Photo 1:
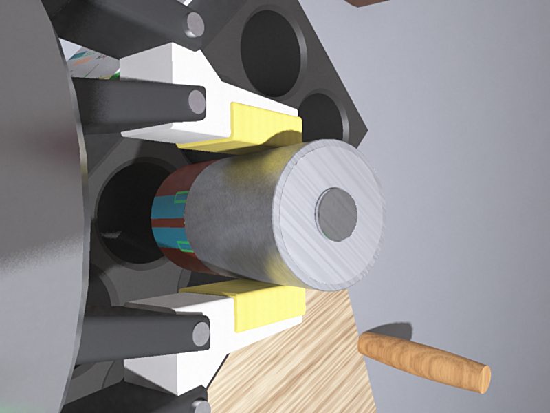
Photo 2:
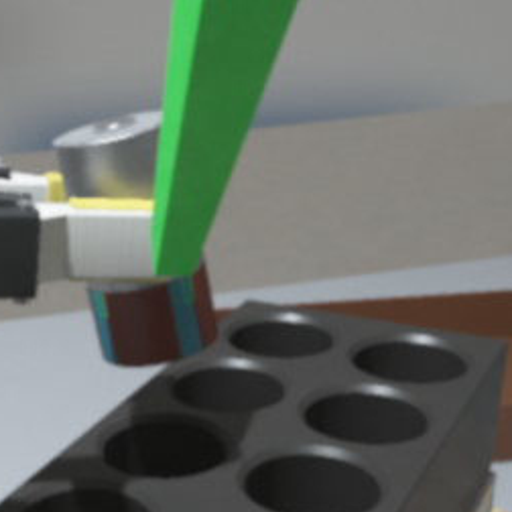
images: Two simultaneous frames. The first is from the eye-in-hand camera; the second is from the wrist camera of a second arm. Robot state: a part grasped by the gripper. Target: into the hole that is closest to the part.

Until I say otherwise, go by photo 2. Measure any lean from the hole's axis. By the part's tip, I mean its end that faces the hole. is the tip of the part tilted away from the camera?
no
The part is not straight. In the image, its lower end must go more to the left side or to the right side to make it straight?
left
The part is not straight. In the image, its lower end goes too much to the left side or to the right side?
right
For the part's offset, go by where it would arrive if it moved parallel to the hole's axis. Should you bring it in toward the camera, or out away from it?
In toward the camera
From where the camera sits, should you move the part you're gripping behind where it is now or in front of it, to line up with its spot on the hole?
In front
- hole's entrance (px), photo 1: (147, 213)
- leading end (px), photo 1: (201, 217)
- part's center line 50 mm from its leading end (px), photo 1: (303, 215)
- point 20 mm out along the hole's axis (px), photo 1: (181, 218)
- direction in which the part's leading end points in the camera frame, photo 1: [-0.58, 0.03, 0.81]
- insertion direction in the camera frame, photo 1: [-0.71, -0.07, 0.70]
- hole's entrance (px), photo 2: (163, 444)
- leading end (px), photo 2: (160, 344)
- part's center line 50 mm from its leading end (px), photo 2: (123, 168)
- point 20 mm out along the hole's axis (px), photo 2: (163, 381)
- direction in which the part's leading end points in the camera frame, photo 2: [0.23, 0.90, 0.36]
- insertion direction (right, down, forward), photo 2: [0.06, 0.90, 0.44]
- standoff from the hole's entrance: 31.0 mm
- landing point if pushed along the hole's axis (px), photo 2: (161, 442)
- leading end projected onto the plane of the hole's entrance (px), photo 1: (146, 209)
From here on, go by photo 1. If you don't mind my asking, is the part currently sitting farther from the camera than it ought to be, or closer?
closer
